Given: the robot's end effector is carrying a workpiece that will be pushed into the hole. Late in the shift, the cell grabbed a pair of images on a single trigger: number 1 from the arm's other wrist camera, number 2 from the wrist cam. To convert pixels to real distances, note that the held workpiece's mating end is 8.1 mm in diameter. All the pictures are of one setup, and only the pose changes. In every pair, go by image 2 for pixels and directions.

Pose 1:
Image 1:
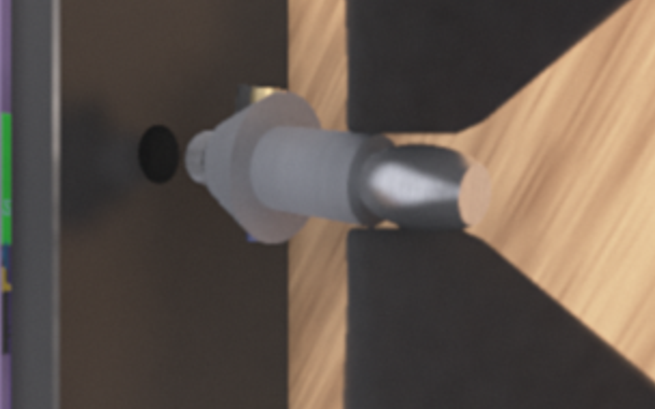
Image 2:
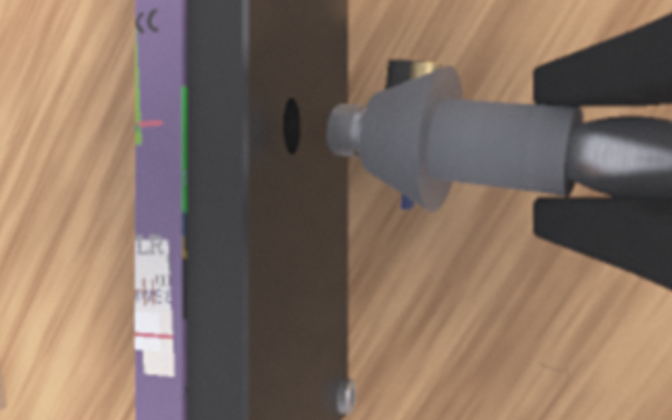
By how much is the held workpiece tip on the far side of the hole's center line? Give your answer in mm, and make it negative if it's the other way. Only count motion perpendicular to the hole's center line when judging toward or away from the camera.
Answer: 3.3

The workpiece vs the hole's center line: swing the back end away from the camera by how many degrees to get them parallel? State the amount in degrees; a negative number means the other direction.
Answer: 9.2

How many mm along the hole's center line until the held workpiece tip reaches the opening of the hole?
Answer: 6.3 mm

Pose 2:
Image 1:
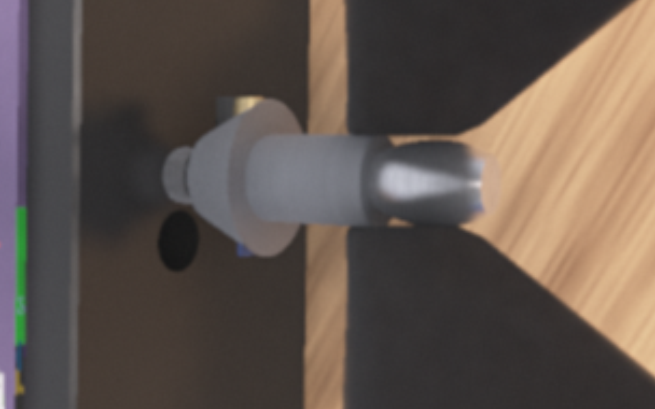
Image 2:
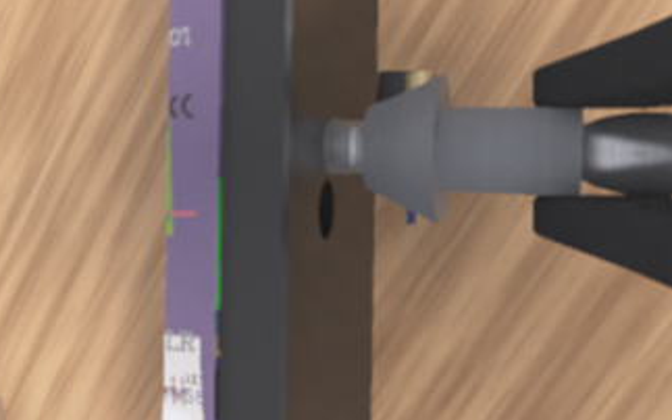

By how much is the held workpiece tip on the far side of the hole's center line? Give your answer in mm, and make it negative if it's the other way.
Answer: -0.4

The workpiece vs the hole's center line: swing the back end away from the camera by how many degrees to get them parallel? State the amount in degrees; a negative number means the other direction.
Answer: -0.2

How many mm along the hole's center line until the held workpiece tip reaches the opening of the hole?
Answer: 0.2 mm
